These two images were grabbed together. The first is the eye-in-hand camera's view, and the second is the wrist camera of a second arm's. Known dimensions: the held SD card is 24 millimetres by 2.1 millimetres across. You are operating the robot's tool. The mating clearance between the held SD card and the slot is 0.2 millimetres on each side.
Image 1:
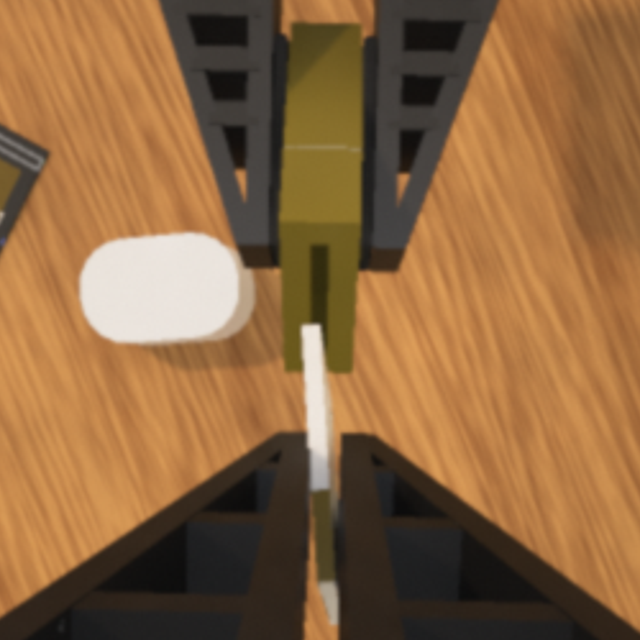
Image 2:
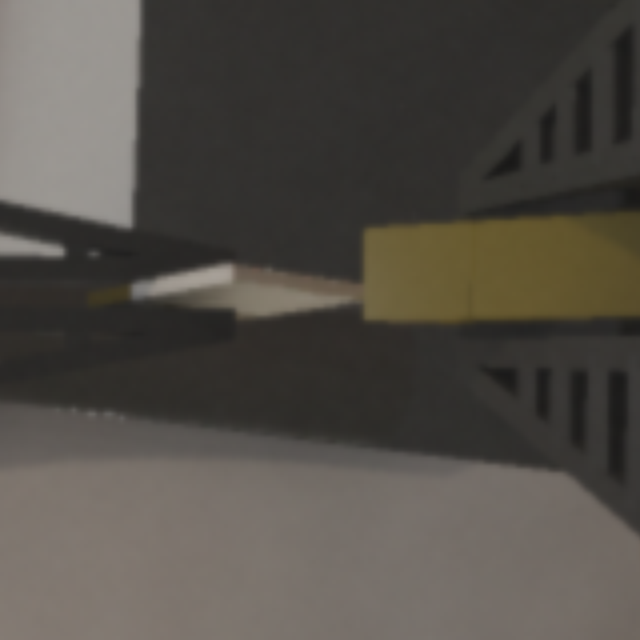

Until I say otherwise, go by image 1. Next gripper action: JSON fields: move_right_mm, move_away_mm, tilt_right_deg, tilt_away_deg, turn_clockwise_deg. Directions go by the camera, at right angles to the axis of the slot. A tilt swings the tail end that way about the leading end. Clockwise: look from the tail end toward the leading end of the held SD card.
{"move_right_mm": -0.1, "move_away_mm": 6.2, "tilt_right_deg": -5, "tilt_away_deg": -12, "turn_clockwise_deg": 5}

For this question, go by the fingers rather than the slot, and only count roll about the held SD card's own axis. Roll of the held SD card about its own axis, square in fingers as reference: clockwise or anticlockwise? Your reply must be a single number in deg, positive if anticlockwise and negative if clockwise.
+4
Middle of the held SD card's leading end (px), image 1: [317, 366]
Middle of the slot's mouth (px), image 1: [319, 304]
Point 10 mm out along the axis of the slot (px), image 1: [317, 359]
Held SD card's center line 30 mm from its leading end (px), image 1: [331, 588]
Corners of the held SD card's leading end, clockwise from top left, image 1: [302, 325], [319, 323], [331, 401], [316, 402]
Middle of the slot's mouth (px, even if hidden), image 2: [432, 280]
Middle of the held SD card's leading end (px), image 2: [302, 283]
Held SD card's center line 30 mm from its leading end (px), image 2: [162, 307]
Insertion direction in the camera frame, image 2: [0.78, 0.03, -0.63]
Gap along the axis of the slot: 16 mm
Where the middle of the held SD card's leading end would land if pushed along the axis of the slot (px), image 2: [408, 279]
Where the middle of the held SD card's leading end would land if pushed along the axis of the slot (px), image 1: [320, 275]
